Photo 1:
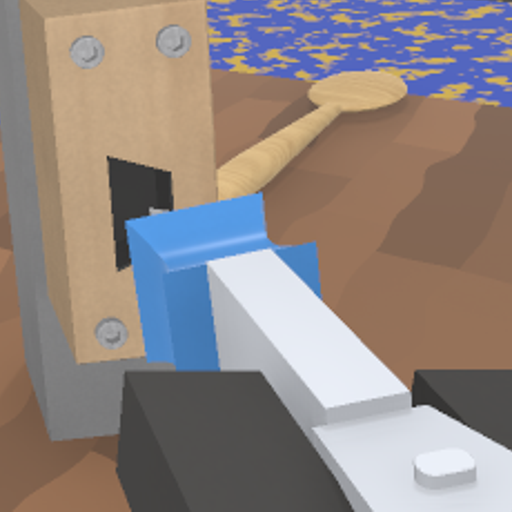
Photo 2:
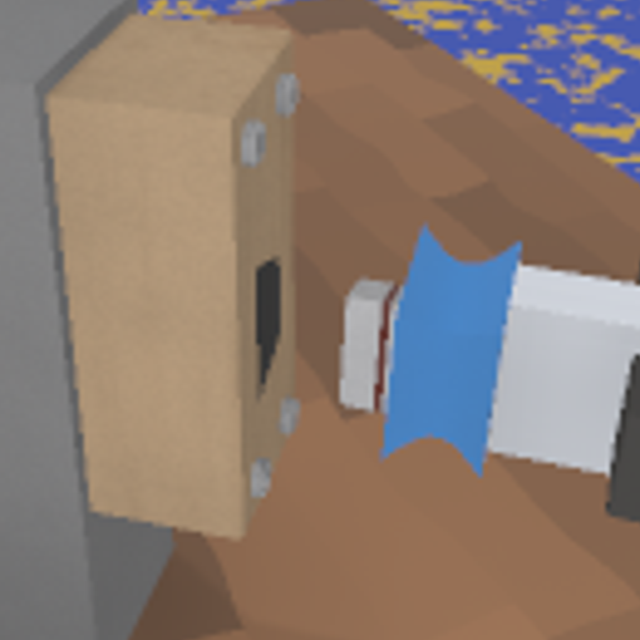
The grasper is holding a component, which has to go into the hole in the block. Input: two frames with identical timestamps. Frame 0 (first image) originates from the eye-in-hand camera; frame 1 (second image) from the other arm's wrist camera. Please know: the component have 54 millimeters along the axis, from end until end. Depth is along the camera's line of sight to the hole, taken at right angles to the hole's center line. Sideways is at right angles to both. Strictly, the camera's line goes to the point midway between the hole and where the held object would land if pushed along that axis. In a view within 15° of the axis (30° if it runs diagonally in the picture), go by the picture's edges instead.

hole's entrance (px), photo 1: (142, 211)
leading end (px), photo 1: (182, 252)
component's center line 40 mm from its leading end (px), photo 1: (371, 496)
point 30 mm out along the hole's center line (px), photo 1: (234, 332)
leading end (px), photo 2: (349, 331)
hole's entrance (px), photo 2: (268, 316)
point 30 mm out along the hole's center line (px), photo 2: (522, 355)
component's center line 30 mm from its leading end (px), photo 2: (604, 378)
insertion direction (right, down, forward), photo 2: [-0.96, -0.14, 0.23]
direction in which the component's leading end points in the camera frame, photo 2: [-0.97, -0.17, 0.18]
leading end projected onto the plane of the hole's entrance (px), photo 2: (273, 319)
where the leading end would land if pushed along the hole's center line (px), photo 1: (157, 220)
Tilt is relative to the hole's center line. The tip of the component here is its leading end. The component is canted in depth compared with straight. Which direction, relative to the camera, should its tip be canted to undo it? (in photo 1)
Away from the camera
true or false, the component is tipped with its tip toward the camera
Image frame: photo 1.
true
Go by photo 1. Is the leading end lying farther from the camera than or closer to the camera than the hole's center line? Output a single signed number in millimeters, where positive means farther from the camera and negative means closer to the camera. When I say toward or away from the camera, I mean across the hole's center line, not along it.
2.6
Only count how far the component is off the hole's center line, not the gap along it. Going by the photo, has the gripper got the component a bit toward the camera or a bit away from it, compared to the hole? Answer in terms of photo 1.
A bit away from the camera, 2.6 mm.
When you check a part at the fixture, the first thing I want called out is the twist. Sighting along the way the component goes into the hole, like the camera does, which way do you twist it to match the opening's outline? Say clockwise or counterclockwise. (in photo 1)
clockwise
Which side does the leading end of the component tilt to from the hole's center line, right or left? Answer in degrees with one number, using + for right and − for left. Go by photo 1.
0.1
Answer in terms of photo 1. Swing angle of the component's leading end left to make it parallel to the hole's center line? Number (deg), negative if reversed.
0.1
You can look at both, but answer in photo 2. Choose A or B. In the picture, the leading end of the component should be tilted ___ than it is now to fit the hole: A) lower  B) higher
A
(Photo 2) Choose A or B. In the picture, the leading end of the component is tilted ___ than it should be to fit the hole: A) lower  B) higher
B
